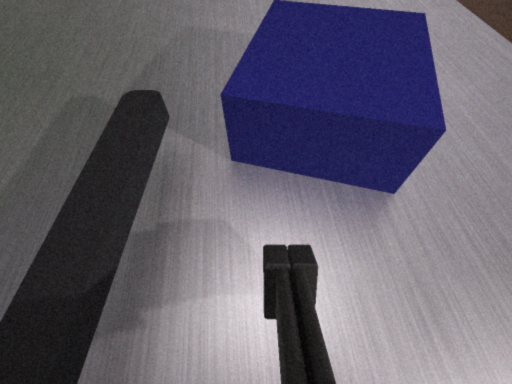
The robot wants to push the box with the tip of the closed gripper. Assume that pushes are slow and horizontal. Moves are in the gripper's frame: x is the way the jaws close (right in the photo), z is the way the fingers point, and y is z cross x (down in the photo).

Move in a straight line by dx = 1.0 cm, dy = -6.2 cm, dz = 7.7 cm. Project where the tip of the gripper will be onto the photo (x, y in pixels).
(293, 112)

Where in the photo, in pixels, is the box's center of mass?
(328, 86)

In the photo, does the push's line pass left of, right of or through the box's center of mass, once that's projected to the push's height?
Left of it

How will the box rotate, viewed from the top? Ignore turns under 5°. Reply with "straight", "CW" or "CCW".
CW
